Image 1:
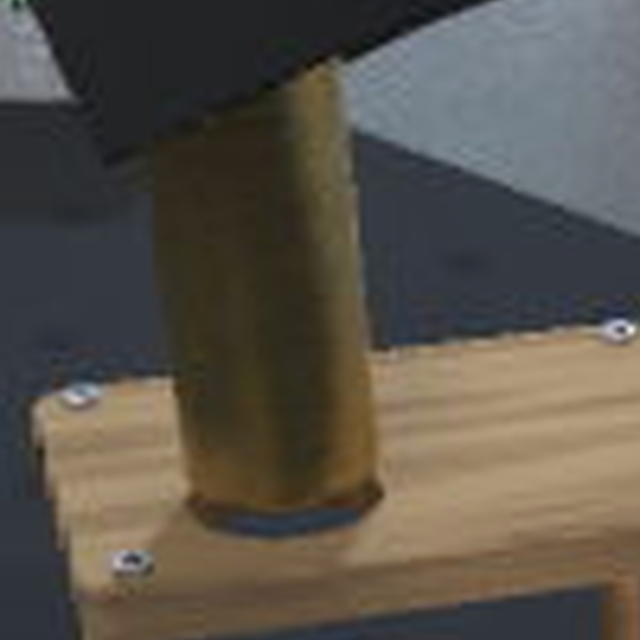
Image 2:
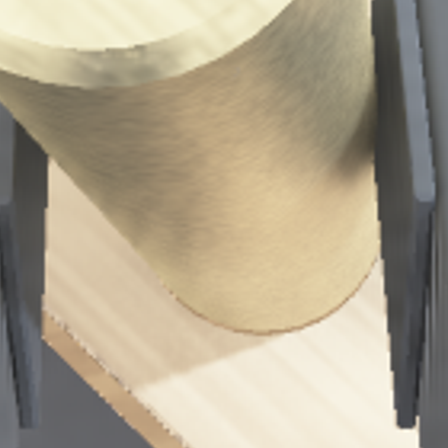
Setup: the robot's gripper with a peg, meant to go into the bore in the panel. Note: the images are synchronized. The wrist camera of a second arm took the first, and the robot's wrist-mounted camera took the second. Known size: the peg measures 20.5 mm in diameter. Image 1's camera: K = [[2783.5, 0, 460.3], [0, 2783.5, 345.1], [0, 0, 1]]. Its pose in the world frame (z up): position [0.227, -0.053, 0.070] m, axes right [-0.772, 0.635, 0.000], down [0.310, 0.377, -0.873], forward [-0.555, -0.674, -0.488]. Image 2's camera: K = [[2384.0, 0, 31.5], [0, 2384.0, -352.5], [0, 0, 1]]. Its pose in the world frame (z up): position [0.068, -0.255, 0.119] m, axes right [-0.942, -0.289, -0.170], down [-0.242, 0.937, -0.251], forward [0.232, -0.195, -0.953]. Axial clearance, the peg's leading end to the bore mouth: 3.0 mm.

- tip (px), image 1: (283, 471)
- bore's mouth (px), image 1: (284, 497)
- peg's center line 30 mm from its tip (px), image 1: (252, 205)
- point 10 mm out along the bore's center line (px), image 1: (279, 409)
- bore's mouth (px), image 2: (260, 207)
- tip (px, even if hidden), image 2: (261, 203)
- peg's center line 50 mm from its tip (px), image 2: (213, 94)
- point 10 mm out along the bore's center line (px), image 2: (262, 190)
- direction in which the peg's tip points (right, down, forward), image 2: [0.15, 0.35, 0.92]
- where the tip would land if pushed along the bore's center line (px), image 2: (260, 208)
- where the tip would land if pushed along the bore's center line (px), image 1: (285, 497)
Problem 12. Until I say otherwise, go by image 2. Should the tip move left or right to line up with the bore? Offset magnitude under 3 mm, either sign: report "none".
none
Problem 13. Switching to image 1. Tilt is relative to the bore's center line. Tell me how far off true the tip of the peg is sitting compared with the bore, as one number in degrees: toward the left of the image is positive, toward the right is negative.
-3°
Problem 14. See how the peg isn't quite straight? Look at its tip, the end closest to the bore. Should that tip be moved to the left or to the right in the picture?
Left
